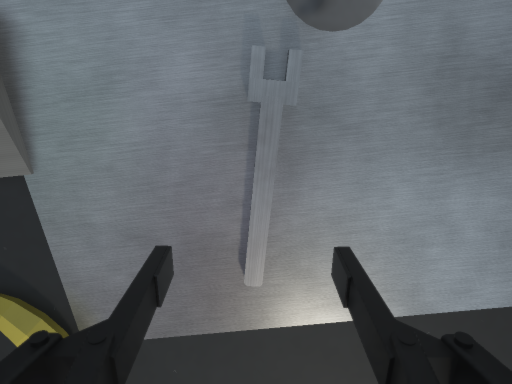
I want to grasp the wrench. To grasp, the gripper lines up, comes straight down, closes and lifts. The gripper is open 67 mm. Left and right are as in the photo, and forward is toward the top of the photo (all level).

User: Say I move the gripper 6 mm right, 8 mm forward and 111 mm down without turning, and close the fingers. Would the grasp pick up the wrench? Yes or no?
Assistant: No

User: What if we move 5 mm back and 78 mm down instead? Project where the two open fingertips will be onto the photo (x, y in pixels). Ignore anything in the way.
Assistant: (200, 203) and (305, 203)

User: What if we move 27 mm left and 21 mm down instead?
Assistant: (125, 237) and (266, 238)
